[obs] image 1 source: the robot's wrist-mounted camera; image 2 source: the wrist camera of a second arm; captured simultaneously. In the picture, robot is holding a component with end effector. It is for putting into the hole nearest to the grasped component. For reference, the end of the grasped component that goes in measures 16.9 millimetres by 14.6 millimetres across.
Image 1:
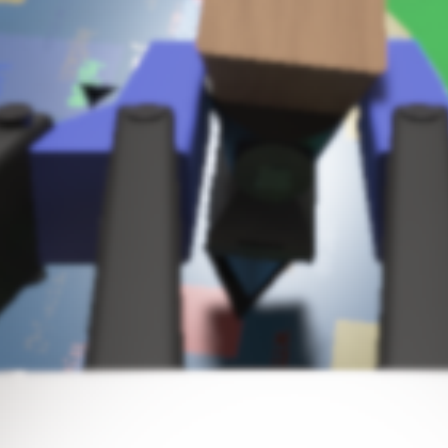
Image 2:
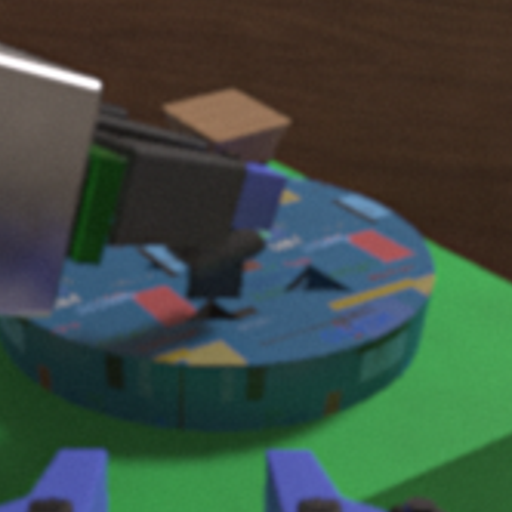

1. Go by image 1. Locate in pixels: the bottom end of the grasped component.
(254, 250)

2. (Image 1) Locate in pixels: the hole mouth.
(246, 273)

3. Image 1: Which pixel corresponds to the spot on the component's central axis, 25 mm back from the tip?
(271, 146)

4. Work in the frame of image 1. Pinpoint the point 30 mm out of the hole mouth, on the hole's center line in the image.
(246, 147)

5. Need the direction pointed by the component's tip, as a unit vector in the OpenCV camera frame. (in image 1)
[-0.12, 0.73, 0.68]

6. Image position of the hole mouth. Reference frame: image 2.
(212, 312)

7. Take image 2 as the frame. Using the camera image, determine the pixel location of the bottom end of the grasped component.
(211, 291)

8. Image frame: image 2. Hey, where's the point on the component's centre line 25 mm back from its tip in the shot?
(217, 214)

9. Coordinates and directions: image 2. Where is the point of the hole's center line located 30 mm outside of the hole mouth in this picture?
(216, 218)

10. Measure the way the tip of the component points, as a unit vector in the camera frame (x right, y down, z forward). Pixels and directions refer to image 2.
[-0.05, 0.71, 0.70]

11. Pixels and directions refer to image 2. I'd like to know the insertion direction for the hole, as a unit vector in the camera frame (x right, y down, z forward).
[-0.02, 0.77, 0.63]

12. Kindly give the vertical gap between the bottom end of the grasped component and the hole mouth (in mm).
8.3

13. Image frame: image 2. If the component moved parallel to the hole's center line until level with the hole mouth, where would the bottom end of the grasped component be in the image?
(210, 315)

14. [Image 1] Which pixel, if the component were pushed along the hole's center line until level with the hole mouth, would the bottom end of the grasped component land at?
(254, 282)

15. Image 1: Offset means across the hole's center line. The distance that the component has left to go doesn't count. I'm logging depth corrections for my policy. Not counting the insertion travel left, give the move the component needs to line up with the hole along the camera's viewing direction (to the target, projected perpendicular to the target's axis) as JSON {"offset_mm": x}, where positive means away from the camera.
{"offset_mm": 1.9}

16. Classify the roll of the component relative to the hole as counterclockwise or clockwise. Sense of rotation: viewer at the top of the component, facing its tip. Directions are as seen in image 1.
counterclockwise

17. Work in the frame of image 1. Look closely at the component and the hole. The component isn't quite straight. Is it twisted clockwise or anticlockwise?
anticlockwise

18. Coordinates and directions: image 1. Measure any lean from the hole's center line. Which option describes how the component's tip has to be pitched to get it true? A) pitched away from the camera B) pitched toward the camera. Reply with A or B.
B

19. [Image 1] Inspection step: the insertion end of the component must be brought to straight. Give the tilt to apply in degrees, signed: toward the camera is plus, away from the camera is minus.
2°

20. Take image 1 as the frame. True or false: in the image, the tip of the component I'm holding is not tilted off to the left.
False

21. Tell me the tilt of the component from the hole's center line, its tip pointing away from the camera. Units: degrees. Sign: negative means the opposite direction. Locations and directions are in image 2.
5

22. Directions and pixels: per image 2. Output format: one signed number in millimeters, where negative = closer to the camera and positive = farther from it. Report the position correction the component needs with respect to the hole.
2.2
